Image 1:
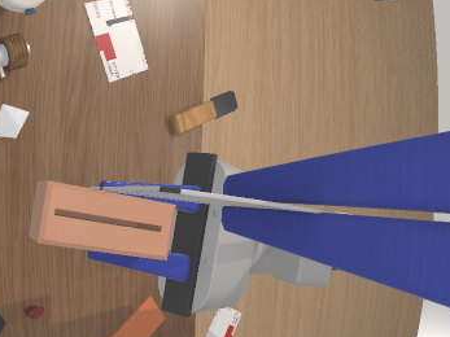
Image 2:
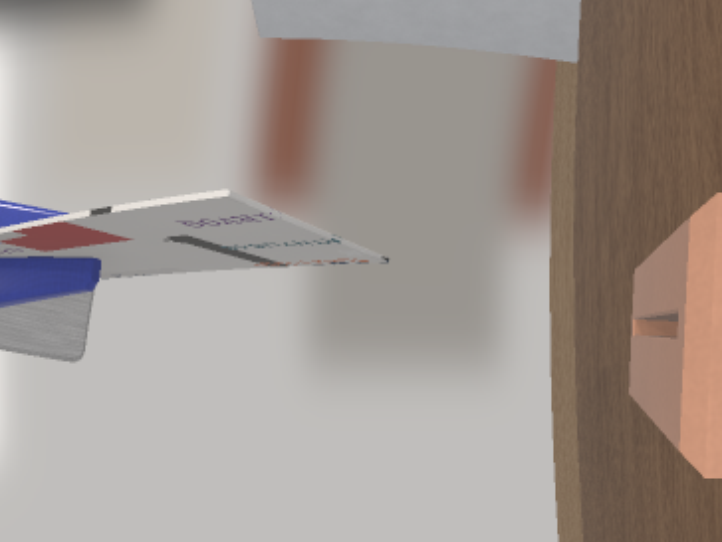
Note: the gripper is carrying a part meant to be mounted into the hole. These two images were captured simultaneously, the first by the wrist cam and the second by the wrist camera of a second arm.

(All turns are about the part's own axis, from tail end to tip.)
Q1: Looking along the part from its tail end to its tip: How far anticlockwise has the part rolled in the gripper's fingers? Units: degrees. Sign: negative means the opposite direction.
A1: -3.9

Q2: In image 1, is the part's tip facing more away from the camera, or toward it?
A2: Away

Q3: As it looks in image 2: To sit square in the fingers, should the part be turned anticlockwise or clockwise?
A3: Clockwise
